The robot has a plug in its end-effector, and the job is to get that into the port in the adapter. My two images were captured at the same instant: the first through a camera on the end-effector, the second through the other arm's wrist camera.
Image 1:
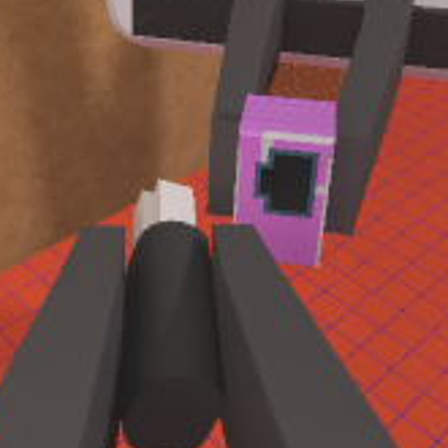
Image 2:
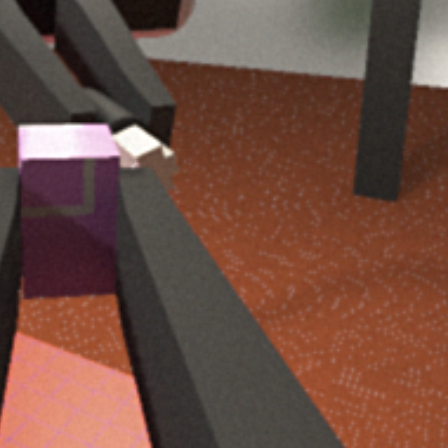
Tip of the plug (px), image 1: (165, 207)
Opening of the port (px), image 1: (290, 183)
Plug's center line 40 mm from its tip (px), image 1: (171, 372)
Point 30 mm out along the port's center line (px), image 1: (281, 282)
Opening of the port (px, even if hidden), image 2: (54, 169)
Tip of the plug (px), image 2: (155, 173)
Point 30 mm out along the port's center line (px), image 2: (45, 120)
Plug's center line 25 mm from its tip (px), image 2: (114, 139)
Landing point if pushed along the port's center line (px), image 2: (162, 185)
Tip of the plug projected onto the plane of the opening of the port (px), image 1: (171, 190)
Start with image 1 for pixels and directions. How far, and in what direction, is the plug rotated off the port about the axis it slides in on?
19 degrees clockwise
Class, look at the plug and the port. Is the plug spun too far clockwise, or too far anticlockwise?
clockwise
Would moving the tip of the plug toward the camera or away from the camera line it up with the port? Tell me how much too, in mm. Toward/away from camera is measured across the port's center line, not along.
Toward, 7.5 mm
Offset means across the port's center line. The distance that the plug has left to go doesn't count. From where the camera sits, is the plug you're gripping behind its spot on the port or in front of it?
Behind
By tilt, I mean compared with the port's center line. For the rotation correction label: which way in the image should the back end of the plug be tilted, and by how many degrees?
Left, 13°
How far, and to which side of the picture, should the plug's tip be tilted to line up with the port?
13° to the right
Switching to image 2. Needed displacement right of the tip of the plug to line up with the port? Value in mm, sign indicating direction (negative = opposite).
-20.2
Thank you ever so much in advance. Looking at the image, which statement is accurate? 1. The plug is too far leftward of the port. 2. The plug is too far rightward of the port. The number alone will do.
2
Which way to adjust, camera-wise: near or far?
Near.
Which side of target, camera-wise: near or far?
Far.
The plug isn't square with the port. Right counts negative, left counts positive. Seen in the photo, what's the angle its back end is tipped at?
13°
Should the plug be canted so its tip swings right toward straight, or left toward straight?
Left
